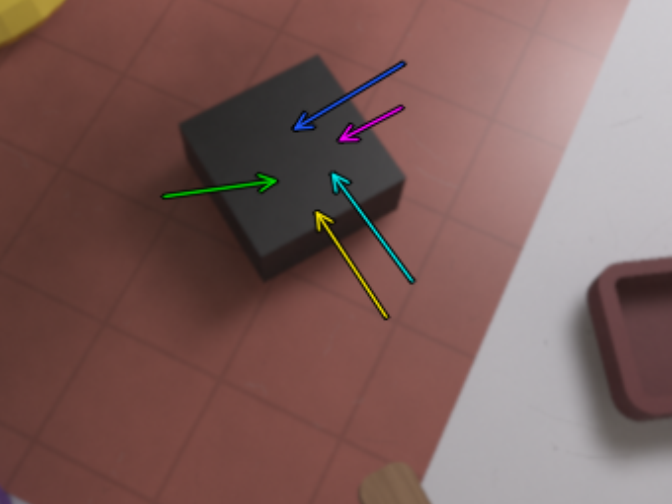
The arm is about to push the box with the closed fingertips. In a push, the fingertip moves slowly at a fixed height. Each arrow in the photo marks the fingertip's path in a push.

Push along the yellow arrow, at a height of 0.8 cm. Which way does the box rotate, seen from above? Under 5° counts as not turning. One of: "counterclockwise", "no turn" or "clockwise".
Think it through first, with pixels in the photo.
The push goes from [386, 317] to [317, 212].
In the photo, it goes mostly up.
The center of mass is at [291, 167]. Projected to the push's height, it's at [291, 176].
The push's line passes through the center of mass.
Pushing up, through the center of mass, slides it with almost no turn.
Answer: no turn
